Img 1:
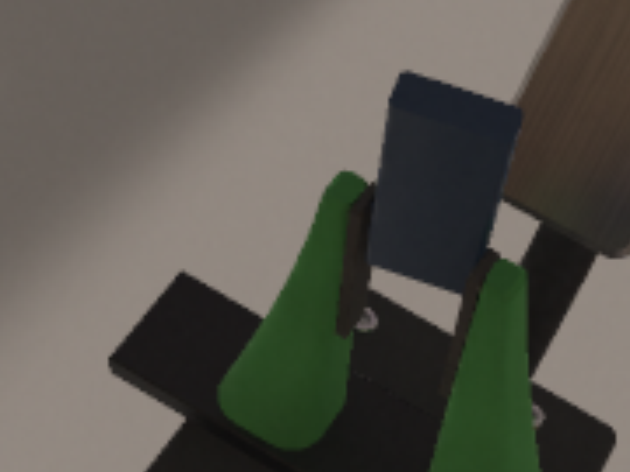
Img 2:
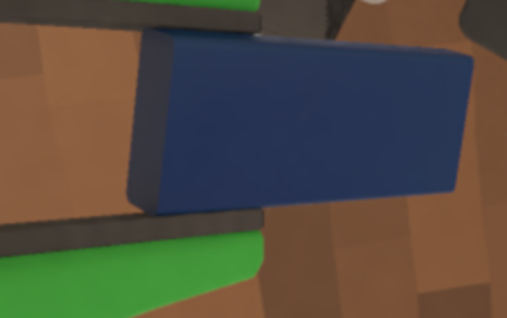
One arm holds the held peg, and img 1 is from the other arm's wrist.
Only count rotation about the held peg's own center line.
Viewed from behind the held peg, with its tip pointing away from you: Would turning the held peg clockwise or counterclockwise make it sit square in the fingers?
counterclockwise
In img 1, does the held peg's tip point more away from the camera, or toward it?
toward
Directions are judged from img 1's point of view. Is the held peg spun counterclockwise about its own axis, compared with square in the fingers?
yes
